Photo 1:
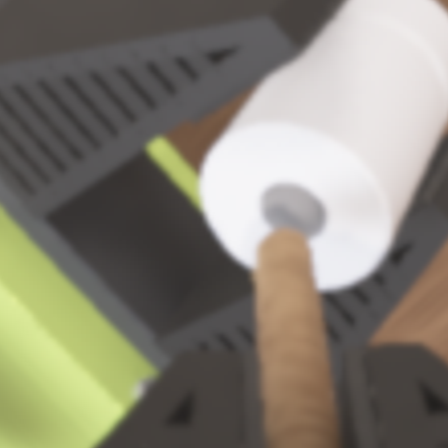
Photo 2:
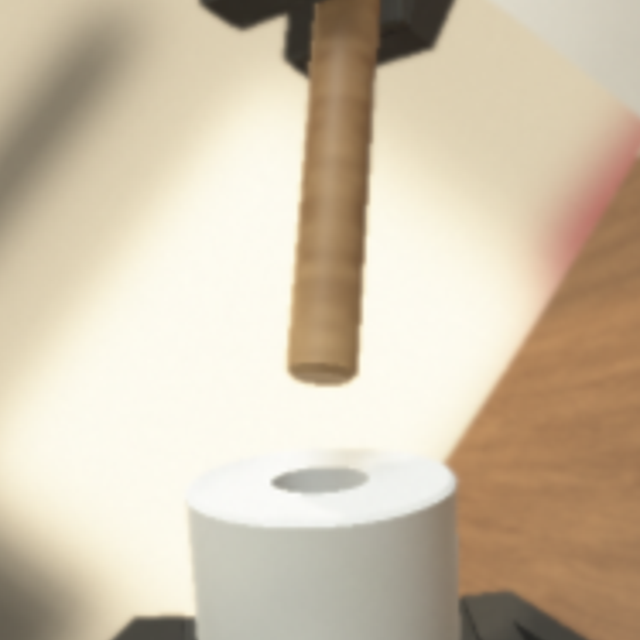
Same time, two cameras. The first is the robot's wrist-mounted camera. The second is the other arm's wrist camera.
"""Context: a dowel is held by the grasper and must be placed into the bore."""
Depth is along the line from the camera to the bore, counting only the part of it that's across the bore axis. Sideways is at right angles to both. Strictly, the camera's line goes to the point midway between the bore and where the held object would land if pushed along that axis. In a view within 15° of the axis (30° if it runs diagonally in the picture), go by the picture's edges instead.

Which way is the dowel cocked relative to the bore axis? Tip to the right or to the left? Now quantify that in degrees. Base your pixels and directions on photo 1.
16 deg left
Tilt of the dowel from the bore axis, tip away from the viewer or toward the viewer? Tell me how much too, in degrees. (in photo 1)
19 deg away
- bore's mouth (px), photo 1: (292, 211)
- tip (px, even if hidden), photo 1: (283, 251)
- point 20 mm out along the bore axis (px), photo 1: (214, 341)
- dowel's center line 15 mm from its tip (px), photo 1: (291, 337)
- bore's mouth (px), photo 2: (319, 479)
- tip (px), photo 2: (321, 379)
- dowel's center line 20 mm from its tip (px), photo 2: (338, 133)
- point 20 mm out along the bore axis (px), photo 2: (305, 202)
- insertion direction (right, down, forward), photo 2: [0.05, 1.00, 0.04]
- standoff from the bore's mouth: 7.1 mm
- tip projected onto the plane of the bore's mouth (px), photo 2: (326, 473)
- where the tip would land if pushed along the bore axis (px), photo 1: (308, 209)
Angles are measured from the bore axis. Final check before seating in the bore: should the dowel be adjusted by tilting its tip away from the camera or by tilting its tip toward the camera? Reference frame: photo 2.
It should be adjusted by tilting its tip 24° away from the camera.
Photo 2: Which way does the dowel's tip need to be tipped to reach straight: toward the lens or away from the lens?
Away from the lens, by 24°.
